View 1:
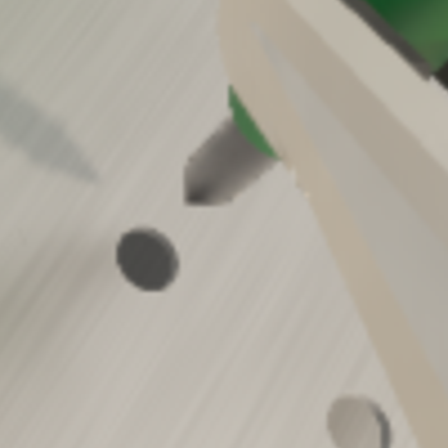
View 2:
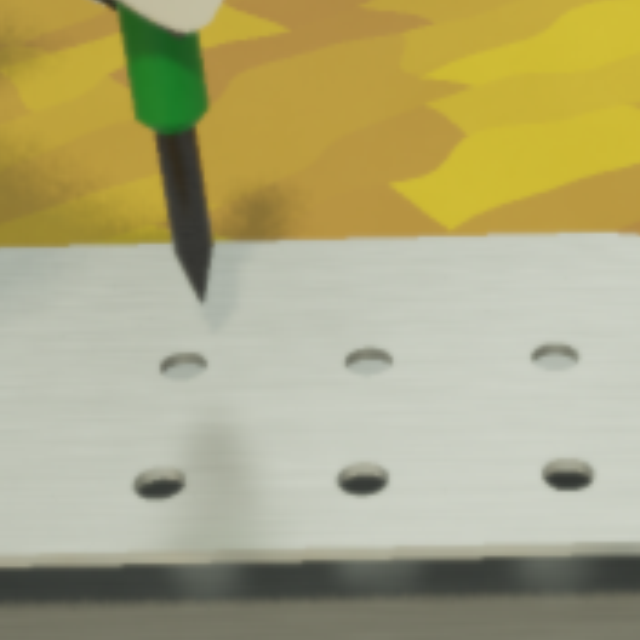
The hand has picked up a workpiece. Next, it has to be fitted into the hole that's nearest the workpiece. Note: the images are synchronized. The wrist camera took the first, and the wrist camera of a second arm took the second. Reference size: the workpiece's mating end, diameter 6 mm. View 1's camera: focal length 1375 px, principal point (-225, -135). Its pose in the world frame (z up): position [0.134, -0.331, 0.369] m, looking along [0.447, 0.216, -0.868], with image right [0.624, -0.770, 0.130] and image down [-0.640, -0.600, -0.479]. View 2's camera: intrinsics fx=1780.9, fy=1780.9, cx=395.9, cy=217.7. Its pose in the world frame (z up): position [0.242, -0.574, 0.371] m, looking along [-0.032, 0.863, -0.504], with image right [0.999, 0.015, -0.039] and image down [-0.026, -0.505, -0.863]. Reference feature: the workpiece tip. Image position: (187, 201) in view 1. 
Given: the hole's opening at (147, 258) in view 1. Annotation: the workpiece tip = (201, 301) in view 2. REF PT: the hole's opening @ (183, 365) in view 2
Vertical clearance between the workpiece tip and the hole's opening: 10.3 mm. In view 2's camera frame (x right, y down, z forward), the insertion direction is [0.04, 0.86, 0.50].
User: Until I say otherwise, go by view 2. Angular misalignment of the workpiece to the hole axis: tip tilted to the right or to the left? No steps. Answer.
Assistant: right
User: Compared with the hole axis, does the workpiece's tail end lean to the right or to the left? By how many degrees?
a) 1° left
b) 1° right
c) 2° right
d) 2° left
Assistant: d
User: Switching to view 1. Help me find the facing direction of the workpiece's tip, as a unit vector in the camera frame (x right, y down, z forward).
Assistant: [-0.03, 0.49, 0.87]
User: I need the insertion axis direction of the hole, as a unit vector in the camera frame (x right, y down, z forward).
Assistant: [-0.13, 0.48, 0.87]
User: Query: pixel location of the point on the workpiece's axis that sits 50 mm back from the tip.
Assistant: (382, 16)
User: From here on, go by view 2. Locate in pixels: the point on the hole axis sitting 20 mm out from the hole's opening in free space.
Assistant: (169, 251)
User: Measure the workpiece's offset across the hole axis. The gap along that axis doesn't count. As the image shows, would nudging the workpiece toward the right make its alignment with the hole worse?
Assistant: Yes
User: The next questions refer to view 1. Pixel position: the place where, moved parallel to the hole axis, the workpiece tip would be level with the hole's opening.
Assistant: (151, 225)
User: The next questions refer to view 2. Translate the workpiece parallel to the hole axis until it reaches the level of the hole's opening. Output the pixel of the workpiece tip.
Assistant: (208, 359)
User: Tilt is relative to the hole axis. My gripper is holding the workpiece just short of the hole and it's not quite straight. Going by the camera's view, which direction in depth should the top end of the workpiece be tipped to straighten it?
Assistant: Toward the camera
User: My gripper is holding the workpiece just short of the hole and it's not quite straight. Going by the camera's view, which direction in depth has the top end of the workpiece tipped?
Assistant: Away from the camera
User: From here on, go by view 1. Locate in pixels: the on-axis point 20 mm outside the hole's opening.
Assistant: (220, 212)
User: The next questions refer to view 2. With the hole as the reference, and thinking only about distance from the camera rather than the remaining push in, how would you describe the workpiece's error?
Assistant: Further from the camera than the target
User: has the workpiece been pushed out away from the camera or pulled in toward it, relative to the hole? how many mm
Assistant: pushed out away from the camera, 0.9 mm
